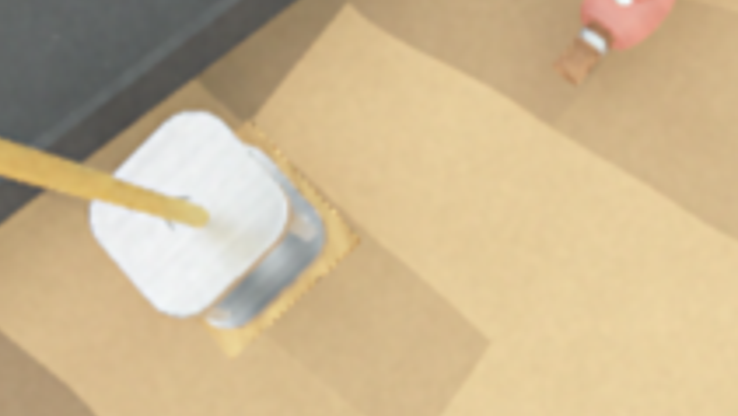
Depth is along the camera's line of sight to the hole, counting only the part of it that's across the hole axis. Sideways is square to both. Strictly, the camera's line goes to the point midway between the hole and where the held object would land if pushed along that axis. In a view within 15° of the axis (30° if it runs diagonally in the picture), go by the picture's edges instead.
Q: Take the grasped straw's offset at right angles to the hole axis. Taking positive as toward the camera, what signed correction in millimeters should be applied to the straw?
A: -3.1 mm
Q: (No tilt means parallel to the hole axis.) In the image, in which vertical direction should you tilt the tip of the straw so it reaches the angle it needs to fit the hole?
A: Down
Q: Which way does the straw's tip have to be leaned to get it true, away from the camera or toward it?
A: Away
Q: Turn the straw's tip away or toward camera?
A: away
